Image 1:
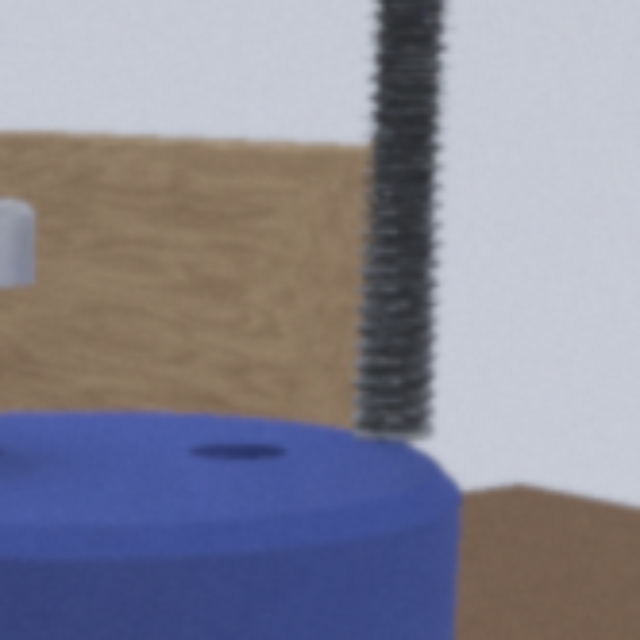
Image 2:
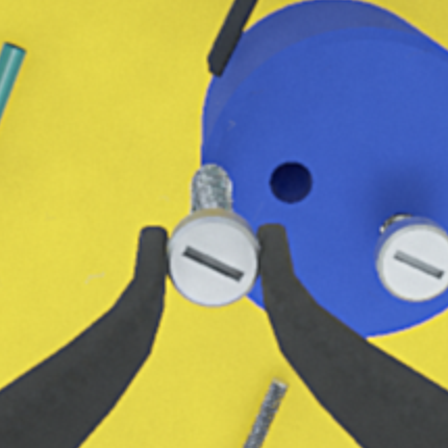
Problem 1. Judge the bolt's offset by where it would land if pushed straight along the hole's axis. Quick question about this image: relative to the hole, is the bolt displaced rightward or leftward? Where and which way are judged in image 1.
It's displaced rightward.
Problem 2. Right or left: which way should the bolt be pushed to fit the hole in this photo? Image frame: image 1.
It should be pushed to the left.
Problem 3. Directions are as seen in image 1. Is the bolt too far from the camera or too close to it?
Too far from the camera, by 6 mm.
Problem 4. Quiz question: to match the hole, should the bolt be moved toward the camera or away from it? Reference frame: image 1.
Toward it
